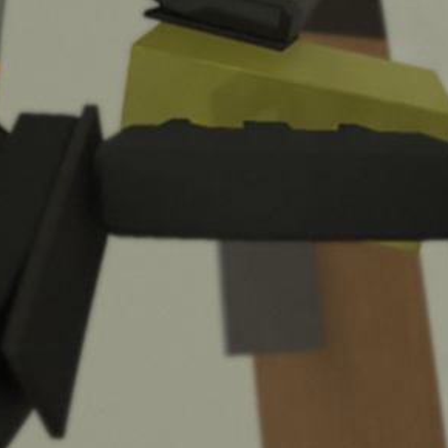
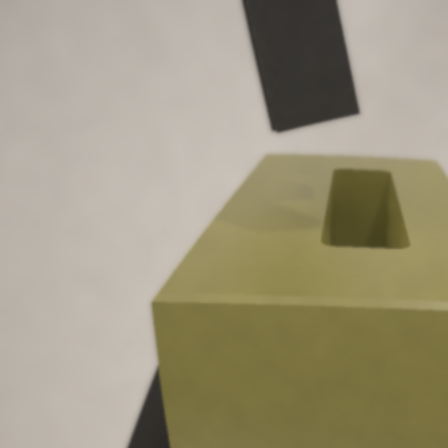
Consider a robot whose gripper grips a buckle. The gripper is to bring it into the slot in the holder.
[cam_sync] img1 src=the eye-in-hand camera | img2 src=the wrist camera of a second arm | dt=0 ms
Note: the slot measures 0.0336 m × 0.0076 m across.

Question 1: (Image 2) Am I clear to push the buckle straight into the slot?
Not yet. Tilt the buckle's back end 15 deg right and 6 deg toward the camera, pivoting on its leading end. Roll it 9 deg clockwise, as seen from its back end. Move the buckle 6.3 mm right and 2.7 mm away from the camera. Then slide it straight in.
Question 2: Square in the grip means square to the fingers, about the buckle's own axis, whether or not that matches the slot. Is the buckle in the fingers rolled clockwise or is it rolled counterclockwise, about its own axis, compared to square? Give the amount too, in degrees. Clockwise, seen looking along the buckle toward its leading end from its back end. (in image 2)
0 deg
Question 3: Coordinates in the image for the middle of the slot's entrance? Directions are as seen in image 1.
(277, 163)
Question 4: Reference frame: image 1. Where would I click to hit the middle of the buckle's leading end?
(263, 142)
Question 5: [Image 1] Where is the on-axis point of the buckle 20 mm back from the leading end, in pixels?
(271, 158)
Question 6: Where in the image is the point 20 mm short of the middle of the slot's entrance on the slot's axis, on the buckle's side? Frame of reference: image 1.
(268, 213)
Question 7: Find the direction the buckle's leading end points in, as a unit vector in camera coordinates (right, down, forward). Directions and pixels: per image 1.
[-0.18, -0.04, 0.98]
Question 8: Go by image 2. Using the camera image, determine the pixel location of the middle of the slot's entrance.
(363, 199)
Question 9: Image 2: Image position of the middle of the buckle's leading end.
(306, 124)
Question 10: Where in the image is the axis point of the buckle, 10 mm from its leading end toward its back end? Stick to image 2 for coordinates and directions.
(284, 29)
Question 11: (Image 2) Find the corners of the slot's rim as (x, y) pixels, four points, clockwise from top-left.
(333, 168), (390, 170), (411, 249), (319, 246)
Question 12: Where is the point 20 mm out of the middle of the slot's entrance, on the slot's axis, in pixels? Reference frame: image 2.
(374, 12)
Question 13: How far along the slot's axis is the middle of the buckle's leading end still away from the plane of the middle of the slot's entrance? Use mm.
8.2 mm
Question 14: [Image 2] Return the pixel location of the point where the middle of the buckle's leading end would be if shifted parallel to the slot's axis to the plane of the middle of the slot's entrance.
(304, 203)
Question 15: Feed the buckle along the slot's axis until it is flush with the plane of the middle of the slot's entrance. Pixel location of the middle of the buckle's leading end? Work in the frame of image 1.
(268, 125)
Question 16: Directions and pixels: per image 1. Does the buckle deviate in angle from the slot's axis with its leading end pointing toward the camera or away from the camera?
Away
